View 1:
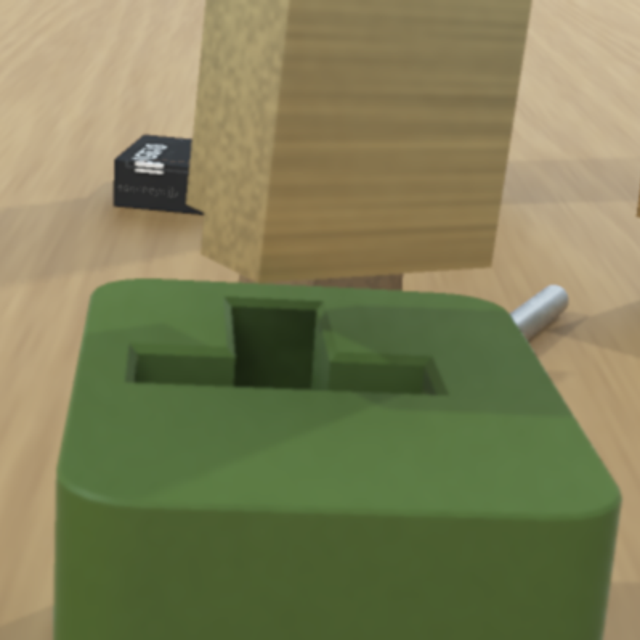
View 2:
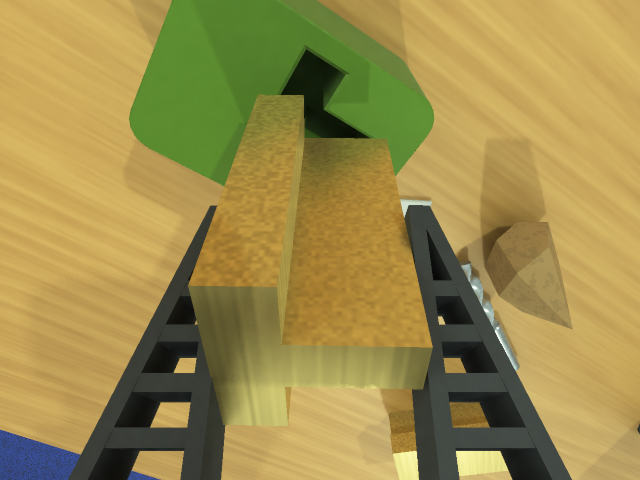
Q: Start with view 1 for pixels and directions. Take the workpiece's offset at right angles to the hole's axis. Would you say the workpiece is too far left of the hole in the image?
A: No
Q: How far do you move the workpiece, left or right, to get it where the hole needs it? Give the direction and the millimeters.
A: 1.0 mm left
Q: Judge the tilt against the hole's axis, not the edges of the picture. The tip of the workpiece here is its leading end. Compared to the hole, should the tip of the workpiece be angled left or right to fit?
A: Right.
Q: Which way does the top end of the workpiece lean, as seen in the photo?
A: Right
